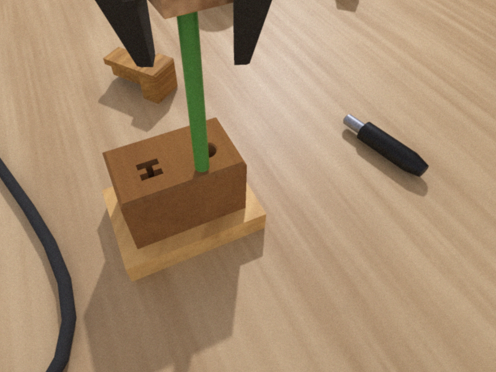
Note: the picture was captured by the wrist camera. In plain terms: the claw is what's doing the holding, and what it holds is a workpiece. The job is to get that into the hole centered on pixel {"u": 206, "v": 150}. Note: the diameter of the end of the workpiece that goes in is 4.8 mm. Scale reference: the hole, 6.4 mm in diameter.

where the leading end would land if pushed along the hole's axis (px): (202, 169)
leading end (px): (202, 166)
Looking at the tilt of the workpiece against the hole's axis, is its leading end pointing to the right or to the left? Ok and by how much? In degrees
left, 0.5°
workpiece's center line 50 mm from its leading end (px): (187, 13)
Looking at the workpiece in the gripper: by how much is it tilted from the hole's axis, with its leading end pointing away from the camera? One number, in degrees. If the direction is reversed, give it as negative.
-1.7
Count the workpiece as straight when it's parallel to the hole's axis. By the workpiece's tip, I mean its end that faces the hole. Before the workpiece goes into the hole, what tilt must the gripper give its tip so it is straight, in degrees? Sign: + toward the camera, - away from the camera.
-1.7°
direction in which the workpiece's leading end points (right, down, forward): [0.01, 0.65, 0.76]
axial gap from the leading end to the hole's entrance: 0.001 m
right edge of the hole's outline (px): (216, 149)
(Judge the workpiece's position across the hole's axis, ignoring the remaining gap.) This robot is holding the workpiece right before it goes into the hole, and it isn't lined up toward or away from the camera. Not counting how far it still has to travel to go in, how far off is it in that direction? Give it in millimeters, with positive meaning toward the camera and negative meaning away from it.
+8 mm
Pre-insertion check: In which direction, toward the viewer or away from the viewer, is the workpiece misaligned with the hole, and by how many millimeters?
Toward the viewer, 8 mm
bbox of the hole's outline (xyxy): [197, 143, 216, 157]
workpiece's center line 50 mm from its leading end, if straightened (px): (185, 17)
